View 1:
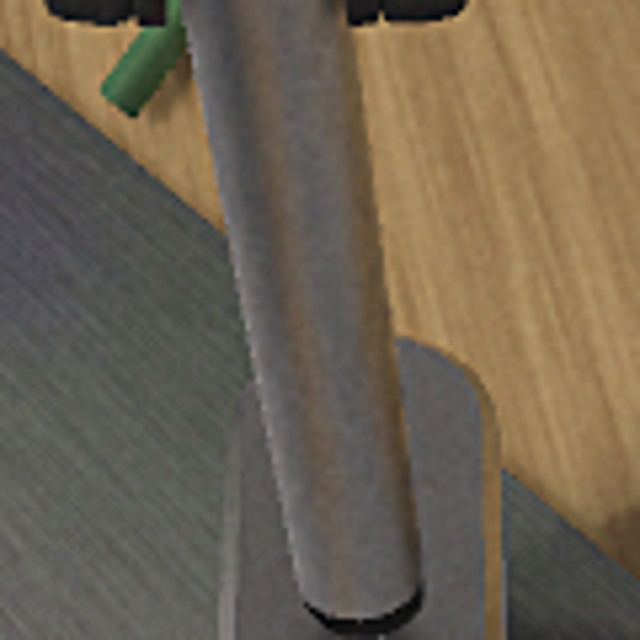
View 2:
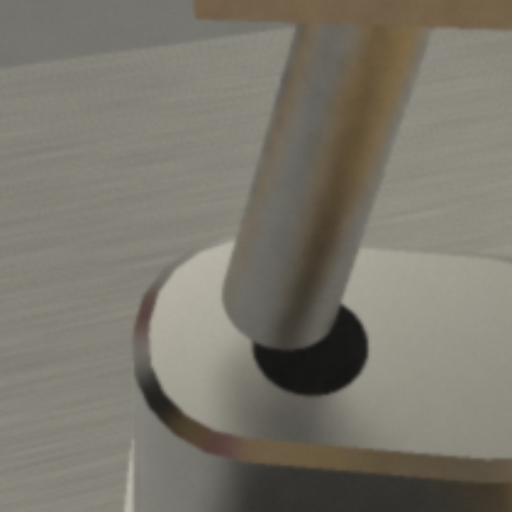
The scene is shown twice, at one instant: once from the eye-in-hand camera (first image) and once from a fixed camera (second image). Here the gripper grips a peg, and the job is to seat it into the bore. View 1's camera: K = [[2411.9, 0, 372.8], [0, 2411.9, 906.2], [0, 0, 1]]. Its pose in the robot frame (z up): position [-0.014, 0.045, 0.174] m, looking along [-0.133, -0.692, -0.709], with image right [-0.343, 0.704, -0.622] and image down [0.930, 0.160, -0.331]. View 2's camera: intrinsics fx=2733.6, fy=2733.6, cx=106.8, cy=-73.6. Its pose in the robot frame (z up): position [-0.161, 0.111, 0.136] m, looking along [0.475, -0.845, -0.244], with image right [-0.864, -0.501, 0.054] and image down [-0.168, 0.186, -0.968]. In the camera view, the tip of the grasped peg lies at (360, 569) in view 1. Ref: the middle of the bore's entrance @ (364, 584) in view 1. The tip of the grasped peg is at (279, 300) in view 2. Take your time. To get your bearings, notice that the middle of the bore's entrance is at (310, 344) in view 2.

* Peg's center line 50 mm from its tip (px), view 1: (274, 54)
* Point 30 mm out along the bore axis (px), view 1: (349, 361)
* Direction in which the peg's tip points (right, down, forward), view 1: [0.10, 0.53, 0.84]
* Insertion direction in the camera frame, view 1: [0.03, 0.41, 0.91]
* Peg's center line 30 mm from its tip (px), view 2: (345, 85)
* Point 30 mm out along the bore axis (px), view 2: (327, 154)
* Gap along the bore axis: 7.0 mm
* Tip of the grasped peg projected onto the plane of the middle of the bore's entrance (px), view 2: (276, 341)
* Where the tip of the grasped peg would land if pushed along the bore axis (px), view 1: (363, 615)
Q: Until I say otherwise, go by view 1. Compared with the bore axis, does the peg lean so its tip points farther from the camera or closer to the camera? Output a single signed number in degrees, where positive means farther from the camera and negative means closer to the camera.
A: -8
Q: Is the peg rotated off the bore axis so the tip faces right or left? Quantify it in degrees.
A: Right, 4°
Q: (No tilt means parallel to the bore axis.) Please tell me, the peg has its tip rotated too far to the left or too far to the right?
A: Too far to the right.
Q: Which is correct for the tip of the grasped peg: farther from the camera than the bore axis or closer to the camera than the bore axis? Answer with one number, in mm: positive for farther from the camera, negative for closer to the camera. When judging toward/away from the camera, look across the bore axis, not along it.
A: -3.0
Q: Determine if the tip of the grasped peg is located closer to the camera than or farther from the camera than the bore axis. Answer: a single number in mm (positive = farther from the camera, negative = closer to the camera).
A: -3.0
